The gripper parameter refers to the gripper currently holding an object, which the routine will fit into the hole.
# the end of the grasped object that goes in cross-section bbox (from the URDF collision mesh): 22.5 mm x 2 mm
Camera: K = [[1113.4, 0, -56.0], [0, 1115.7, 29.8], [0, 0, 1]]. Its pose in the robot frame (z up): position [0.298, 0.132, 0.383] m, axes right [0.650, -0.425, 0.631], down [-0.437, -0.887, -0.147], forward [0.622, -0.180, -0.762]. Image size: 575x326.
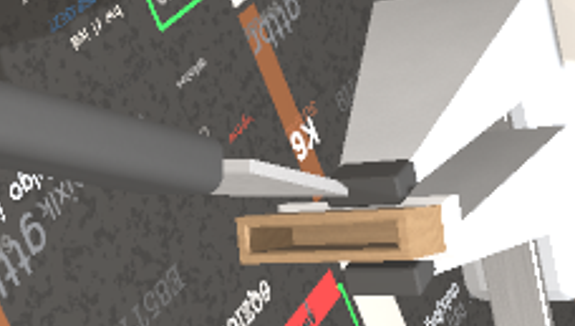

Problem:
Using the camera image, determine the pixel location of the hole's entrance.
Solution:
(318, 237)
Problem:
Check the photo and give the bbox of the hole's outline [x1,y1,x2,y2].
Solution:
[246, 221, 397, 252]
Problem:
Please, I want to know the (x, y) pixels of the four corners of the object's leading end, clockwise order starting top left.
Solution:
(245, 190), (348, 189), (348, 195), (245, 196)
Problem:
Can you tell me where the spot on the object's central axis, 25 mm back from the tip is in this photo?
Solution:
(215, 175)
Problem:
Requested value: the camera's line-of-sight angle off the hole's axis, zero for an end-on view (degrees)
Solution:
20.0
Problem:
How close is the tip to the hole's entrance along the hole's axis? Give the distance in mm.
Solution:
1.3 mm
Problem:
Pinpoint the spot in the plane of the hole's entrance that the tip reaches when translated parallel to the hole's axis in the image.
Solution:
(297, 192)
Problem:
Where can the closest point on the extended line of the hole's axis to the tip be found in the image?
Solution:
(316, 238)
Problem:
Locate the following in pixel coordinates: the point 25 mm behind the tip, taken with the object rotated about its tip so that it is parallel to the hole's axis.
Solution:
(233, 196)
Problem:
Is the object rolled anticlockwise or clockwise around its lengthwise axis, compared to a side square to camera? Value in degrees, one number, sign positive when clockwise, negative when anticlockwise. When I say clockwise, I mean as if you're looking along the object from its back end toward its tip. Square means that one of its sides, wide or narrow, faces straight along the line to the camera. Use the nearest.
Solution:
-12.1
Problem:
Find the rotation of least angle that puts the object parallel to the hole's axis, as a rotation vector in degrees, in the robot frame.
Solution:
[5, 5, 8]
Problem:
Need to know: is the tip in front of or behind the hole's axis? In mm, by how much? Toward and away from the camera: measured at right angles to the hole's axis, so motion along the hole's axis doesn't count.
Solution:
2.3 mm behind
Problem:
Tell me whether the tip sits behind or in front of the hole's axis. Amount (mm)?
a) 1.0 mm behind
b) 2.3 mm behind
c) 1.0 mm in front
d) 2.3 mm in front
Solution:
b
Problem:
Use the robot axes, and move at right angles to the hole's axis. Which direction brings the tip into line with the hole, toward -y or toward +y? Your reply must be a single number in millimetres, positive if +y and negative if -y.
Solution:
-6.9
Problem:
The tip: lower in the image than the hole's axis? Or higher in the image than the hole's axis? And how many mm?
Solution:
7.7 mm higher
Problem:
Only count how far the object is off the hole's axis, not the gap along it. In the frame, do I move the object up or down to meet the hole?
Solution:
down
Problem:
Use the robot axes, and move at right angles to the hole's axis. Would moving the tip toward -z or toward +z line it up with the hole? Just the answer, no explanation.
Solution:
+z
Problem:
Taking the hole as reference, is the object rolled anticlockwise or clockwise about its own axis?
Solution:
clockwise
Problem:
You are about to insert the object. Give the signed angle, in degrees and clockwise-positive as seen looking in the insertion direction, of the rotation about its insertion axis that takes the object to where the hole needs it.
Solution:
-3.1°
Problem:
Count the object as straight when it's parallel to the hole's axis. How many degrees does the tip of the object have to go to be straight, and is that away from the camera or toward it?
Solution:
5.9°, away from the camera
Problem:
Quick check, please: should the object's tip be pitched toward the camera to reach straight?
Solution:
No
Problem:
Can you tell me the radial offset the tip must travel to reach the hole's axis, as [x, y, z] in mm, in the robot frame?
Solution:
[-3.2, -6.9, 2.8]
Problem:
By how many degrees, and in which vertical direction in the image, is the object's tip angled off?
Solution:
8.2° down
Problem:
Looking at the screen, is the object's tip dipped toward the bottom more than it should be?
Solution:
Yes
